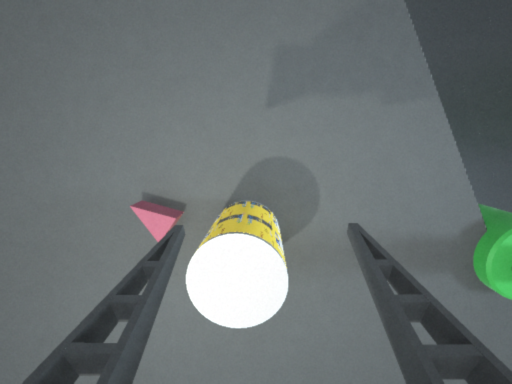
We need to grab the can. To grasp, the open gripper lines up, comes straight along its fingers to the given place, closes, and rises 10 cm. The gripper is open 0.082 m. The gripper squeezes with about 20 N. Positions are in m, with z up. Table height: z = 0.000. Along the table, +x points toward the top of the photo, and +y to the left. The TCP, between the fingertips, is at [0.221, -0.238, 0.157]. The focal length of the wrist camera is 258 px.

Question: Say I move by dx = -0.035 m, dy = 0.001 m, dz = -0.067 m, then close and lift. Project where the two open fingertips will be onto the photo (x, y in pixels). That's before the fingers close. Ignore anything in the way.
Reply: [211, 244] and [315, 244]

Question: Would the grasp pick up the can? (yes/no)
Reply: no

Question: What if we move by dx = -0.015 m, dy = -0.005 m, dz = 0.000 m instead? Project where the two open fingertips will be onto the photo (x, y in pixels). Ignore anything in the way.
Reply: [194, 257] and [355, 256]

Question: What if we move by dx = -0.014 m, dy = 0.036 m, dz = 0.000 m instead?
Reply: [117, 254] and [275, 252]
